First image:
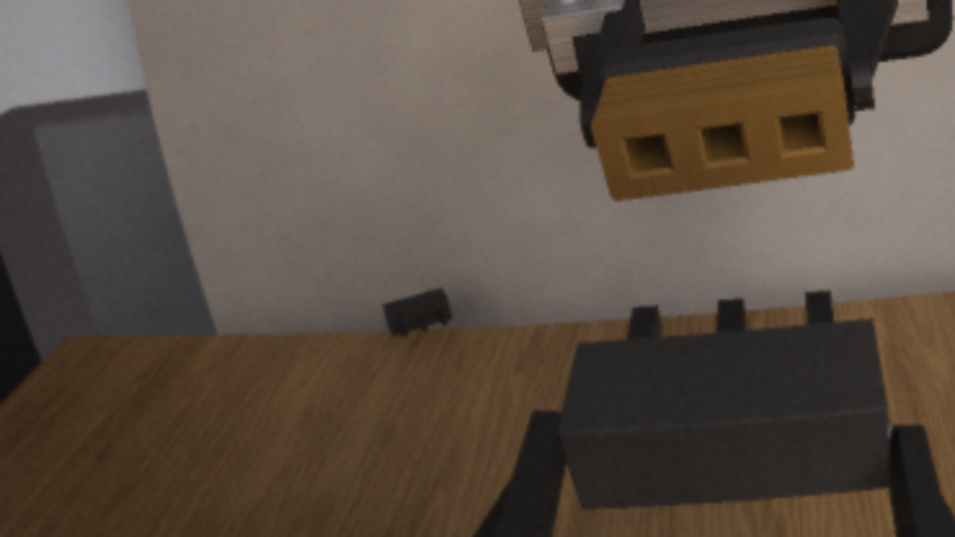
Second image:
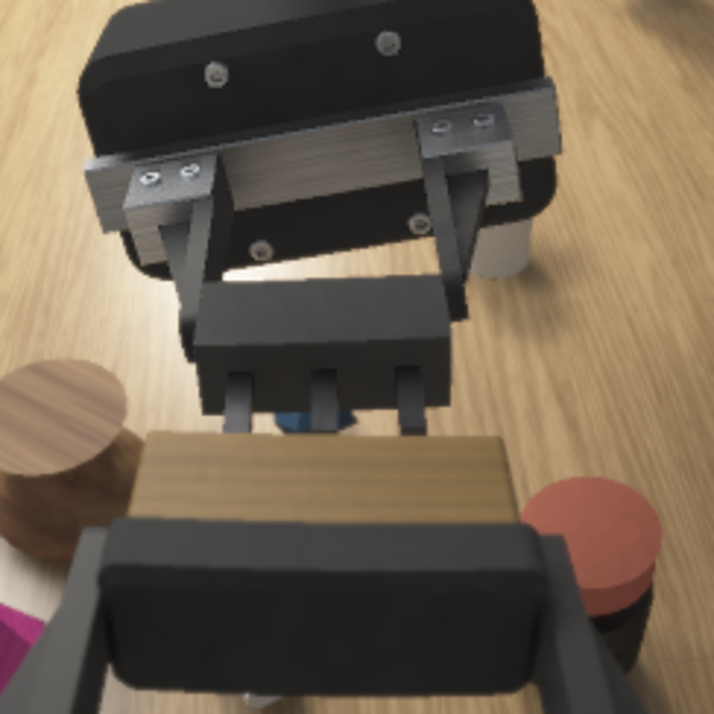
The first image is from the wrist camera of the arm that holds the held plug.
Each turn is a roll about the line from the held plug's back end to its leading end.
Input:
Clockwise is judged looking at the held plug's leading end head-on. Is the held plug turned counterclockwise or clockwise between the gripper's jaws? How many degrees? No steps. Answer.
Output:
clockwise, 9 degrees
